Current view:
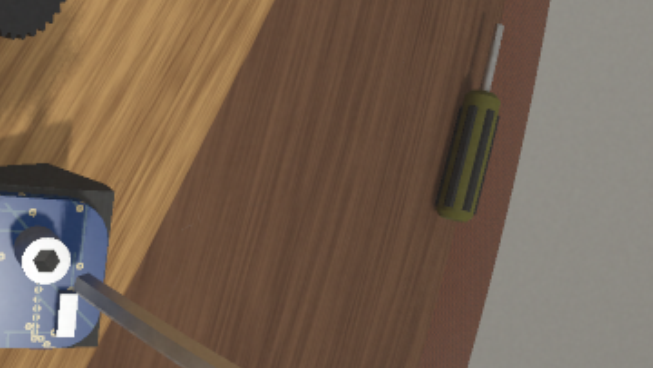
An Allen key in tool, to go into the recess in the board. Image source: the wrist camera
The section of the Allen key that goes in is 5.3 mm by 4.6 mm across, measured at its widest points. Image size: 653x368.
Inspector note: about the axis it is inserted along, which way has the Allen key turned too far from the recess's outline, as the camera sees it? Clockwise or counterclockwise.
counterclockwise
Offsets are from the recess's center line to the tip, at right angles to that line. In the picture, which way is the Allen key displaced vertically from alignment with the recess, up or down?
Down
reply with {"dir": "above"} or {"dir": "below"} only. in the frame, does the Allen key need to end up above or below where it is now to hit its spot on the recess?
{"dir": "above"}
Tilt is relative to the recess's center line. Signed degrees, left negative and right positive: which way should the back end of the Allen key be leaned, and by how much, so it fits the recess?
-10.1°
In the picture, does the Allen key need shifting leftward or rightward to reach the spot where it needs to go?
It needs shifting leftward.
